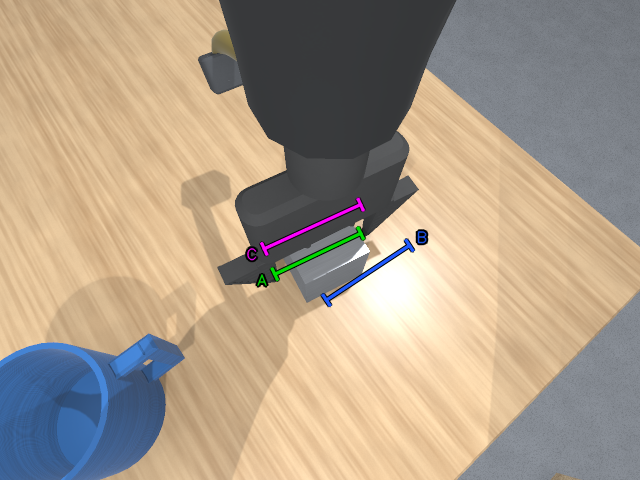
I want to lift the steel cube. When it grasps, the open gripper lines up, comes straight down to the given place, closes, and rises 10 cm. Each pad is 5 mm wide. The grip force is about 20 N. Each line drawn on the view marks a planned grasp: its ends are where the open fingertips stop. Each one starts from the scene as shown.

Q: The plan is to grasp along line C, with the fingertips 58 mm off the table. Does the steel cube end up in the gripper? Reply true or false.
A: false

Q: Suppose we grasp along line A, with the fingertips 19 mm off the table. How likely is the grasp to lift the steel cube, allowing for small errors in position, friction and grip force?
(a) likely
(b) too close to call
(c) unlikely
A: a
